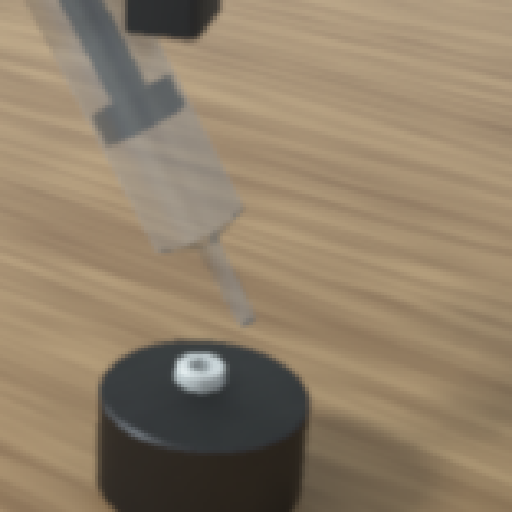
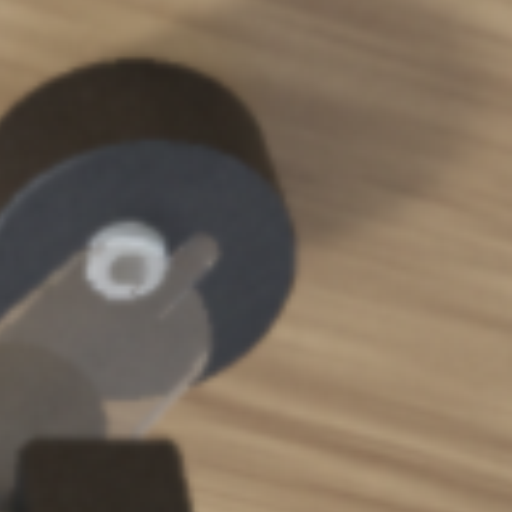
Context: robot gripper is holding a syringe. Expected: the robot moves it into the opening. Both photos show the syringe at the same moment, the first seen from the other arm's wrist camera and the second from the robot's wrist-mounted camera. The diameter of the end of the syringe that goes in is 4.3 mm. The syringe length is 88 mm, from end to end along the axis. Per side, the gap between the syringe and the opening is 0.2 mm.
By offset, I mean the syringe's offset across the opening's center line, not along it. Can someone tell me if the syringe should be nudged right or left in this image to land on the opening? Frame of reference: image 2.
It should be nudged left.
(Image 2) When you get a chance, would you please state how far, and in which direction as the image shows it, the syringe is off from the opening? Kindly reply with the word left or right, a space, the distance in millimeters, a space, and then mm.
right 8.5 mm
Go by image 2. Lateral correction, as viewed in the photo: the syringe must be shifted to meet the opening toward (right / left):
Left
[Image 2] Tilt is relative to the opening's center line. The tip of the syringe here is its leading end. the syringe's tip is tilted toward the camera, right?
no
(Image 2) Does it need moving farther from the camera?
Yes.
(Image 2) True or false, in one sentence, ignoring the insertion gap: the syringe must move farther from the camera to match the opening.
True, it must move farther from the camera.
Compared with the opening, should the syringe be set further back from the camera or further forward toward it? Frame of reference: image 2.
Further back
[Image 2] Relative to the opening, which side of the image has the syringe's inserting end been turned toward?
Right
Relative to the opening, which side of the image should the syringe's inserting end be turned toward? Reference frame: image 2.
Left
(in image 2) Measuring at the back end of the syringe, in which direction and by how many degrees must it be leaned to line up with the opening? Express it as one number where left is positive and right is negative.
-29°
